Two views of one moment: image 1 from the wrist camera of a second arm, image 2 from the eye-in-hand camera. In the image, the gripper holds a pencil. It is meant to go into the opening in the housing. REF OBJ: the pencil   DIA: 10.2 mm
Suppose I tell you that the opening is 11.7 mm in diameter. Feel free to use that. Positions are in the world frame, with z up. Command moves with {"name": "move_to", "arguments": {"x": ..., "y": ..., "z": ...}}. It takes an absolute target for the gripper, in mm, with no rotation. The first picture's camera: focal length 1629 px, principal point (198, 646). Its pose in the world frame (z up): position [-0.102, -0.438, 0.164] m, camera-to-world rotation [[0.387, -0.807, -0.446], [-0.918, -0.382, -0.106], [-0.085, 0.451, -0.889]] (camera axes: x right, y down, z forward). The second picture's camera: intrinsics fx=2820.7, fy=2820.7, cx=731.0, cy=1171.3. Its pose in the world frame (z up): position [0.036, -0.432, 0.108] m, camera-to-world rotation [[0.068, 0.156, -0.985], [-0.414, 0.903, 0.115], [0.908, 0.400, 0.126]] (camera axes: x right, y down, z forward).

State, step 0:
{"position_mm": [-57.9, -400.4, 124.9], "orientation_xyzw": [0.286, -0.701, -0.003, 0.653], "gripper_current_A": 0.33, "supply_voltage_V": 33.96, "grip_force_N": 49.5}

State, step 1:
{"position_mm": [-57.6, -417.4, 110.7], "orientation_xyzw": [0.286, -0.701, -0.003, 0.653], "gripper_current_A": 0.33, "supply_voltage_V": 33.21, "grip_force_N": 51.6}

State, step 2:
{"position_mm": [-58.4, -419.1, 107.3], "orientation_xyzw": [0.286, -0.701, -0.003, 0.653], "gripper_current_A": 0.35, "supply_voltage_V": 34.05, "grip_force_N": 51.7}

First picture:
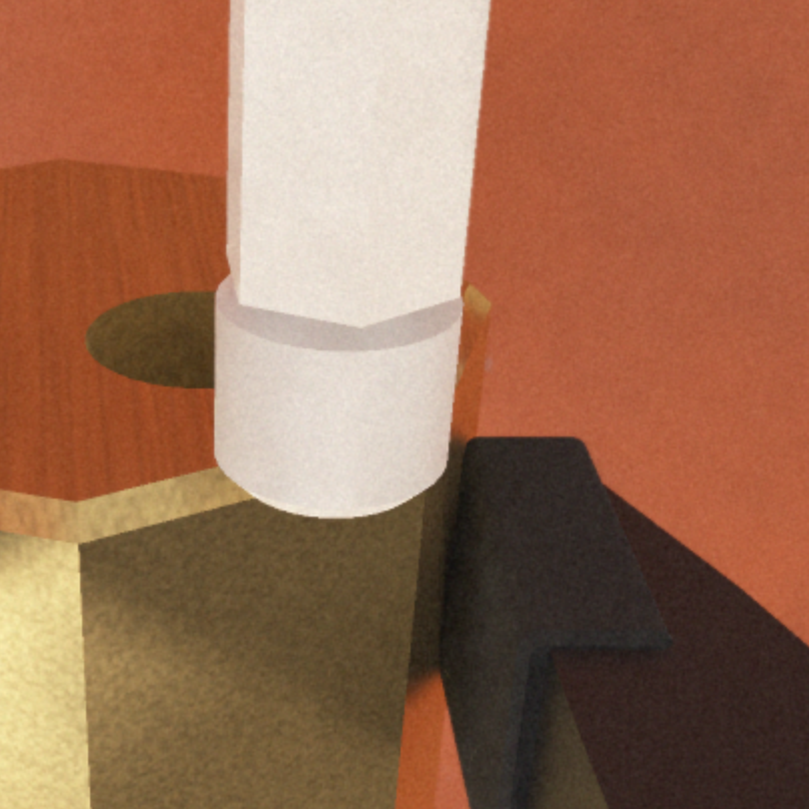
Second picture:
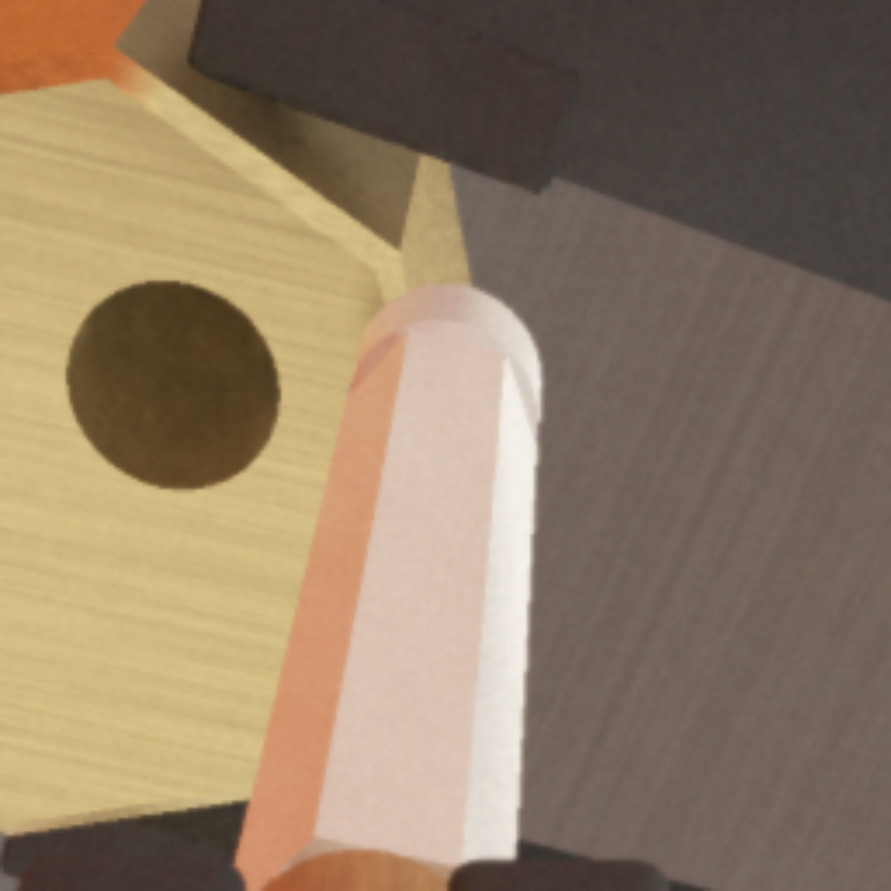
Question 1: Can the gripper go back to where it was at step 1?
{"name": "move_to", "arguments": {"x": -57.6, "y": -417.4, "z": 110.7}}

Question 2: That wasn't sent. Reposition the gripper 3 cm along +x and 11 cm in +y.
{"name": "move_to", "arguments": {"x": -28.4, "y": -309.1, "z": 107.3}}

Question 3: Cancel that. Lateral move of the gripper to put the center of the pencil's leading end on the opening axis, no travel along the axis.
{"name": "move_to", "arguments": {"x": -59.1, "y": -412.0, "z": 93.9}}
